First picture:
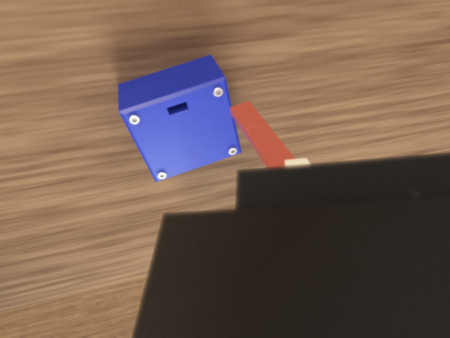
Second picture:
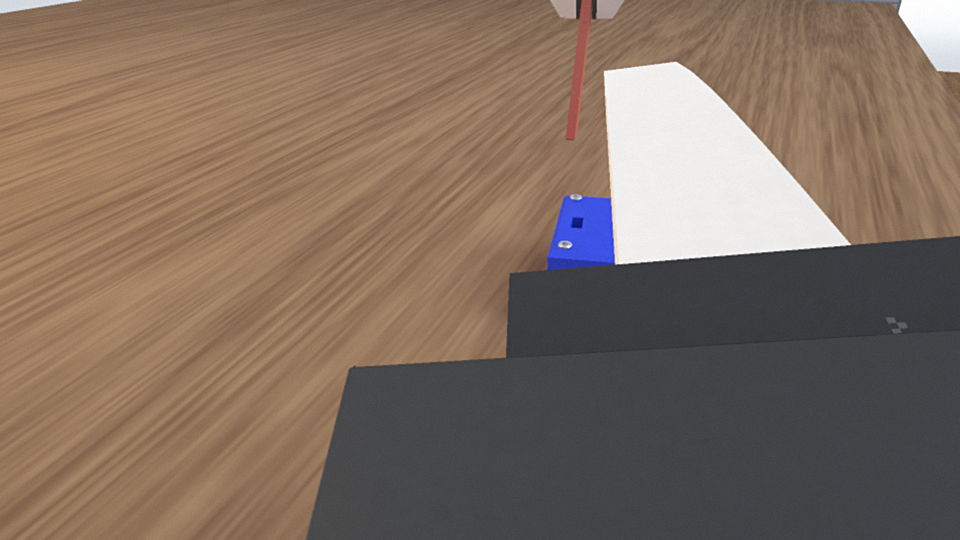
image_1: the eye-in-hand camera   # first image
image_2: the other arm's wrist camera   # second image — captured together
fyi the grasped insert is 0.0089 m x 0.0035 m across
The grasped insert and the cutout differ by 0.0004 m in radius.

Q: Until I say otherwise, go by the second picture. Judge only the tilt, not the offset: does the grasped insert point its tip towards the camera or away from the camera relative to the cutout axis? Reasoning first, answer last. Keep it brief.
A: Tip at (571, 137)
30 mm back along its center line: (580, 59)
If it were straight, that would be at (574, 60)
The difference has a component of 1.2 px away from the camera
At about 0.59 px/mm, that's 1.2 / 0.59 = 2.0 mm
Its tail end leans asin(2.0 / 30) = 4° that way, so its tip points towards the camera
Final answer: towards
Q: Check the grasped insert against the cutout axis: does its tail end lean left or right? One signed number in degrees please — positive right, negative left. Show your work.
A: Tip at (571, 137)
30 mm back along its center line: (580, 59)
If it were straight, that would be at (574, 60)
The difference has a component of 5.6 px right
At about 2.67 px/mm, that's 5.6 / 2.67 = 2.1 mm
Its tail end leans asin(2.1 / 30) = 4° that way, so its tip points left
Final answer: 4
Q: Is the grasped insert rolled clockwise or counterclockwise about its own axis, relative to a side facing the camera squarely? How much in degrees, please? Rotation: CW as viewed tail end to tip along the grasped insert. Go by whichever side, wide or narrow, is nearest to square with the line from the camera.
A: 5 degrees clockwise
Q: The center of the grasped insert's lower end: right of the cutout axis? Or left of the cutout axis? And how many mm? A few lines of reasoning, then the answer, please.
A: Tip at (571, 137), cutout at (577, 222)
Gap along the axis ≈ 24.9 mm
Pushed straight in, it lands at (568, 195)
Its miss has a component of 10.2 px left
Scale that way ≈ 2.52 px/mm
Offset = 10.2 / 2.52 = 4.0 mm
Final answer: 4.0 mm left
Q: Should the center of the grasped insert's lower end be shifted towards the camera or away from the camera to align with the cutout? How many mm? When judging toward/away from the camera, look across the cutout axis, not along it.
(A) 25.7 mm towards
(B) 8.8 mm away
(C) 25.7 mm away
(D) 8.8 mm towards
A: A
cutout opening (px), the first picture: (177, 108)
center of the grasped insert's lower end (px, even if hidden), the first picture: (239, 107)
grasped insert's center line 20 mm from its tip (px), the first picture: (259, 133)
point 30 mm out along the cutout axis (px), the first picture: (188, 143)
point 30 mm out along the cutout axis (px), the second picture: (581, 147)
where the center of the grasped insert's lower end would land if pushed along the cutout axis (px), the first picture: (224, 82)
